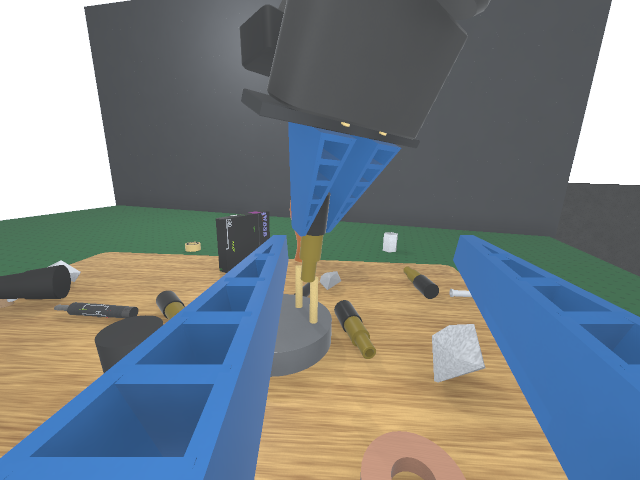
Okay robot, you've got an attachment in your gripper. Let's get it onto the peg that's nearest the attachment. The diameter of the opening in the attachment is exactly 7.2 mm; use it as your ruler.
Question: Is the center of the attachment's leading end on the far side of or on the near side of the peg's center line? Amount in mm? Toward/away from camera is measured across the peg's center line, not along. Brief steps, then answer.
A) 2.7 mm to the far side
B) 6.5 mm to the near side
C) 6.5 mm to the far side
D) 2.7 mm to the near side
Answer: Leading end at (307, 278), peg at (314, 277)
Gap along the axis ≈ 1.7 mm
Pushed straight on, it lands at (307, 280)
Its miss has a component of 3.2 px to the near side
Scale that way ≈ 0.49 px/mm
Offset = 3.2 / 0.49 = 6.5 mm
So: B
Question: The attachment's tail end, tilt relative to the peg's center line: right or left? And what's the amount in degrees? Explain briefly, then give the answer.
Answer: Leading end at (307, 278)
30 mm back along its center line: (311, 244)
If it were straight, that would be at (308, 241)
The difference has a component of 3.2 px right
At about 1.34 px/mm, that's 3.2 / 1.34 = 2.4 mm
Its tail end leans asin(2.4 / 30) = 5° that way, so its leading end points left
So: right, 5°
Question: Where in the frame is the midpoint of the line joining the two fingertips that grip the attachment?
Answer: (311, 229)
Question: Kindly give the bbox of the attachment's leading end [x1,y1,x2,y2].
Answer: [300, 275, 314, 282]
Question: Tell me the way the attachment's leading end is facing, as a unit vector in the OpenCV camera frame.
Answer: [-0.11, 0.91, 0.39]
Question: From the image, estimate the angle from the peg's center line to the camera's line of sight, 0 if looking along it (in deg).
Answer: 67°
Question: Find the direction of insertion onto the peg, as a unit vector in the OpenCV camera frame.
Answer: [-0.03, 0.97, 0.25]
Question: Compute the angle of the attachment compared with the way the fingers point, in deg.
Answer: 16°
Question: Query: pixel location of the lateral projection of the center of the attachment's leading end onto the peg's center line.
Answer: (314, 275)
